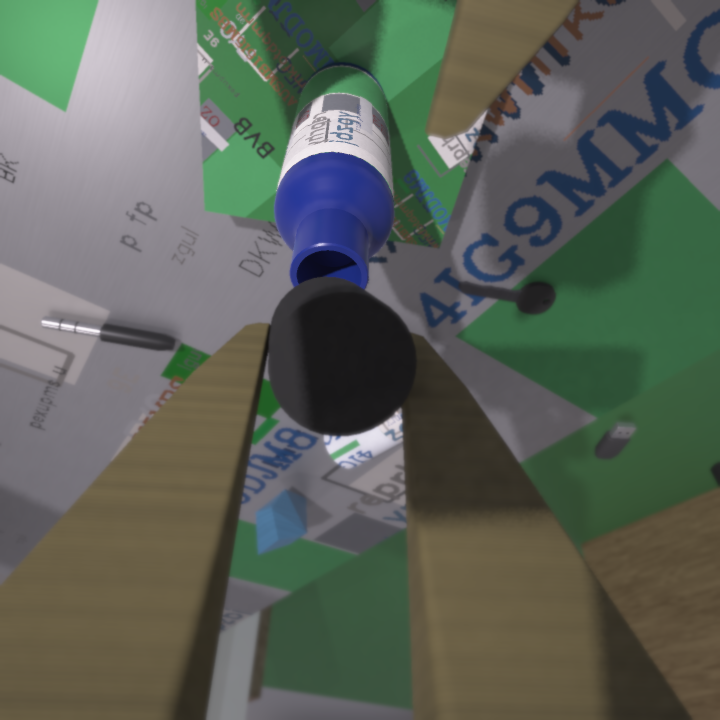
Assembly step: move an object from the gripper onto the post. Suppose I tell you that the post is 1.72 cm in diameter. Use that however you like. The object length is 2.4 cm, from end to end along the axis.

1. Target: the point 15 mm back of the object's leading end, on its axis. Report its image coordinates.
(336, 351)
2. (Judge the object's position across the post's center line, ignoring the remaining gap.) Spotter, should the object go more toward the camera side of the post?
No
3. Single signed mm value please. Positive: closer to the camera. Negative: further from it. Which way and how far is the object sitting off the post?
0.7
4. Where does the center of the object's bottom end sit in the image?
(327, 333)
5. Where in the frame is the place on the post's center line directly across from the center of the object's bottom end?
(324, 336)
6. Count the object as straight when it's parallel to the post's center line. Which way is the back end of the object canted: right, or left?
It's canted right.
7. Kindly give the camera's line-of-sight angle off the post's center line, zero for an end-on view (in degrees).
38
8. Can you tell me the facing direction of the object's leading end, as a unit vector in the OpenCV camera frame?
[-0.17, -0.23, 0.96]
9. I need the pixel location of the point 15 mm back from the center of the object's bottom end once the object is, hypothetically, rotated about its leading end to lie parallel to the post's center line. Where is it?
(322, 394)
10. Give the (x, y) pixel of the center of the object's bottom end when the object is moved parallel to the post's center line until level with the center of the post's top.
(332, 275)
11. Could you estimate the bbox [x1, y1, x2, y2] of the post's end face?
[289, 243, 368, 307]
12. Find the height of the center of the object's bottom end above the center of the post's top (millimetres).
18.4
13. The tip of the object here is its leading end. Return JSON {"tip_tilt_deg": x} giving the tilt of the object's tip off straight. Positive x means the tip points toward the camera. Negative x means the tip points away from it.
{"tip_tilt_deg": -33}
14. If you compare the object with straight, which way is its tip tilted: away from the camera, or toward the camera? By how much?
Away from the camera, 33 degrees
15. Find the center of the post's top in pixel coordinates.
(329, 277)
